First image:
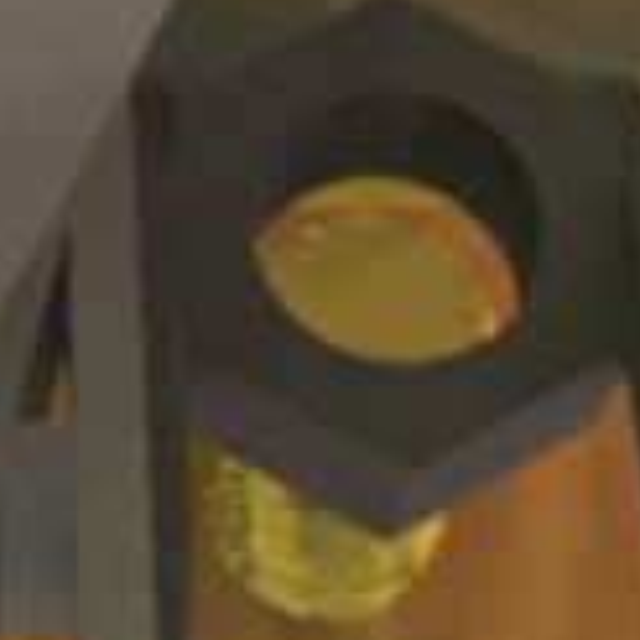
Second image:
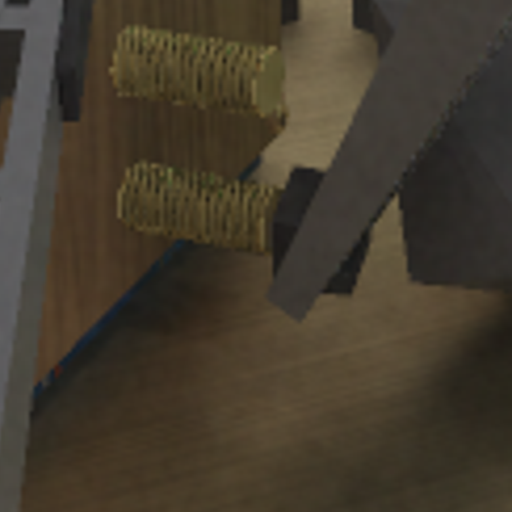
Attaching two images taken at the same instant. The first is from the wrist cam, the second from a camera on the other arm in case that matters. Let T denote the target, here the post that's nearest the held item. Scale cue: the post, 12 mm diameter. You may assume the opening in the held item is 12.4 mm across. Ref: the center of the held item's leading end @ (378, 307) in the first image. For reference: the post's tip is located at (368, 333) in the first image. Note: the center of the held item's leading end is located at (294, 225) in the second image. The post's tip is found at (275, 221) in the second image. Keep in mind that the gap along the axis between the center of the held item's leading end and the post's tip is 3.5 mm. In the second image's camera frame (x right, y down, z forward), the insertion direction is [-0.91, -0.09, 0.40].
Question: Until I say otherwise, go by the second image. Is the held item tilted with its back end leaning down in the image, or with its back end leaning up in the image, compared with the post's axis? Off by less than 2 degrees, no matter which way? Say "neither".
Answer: neither
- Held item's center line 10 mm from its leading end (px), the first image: (398, 225)
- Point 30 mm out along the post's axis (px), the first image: (433, 67)
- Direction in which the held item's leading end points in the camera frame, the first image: [0.00, 0.42, 0.91]
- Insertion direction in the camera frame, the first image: [0.00, 0.42, 0.91]
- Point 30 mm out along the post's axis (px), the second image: (445, 253)
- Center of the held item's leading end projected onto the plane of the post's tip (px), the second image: (275, 221)
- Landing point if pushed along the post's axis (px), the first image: (371, 334)
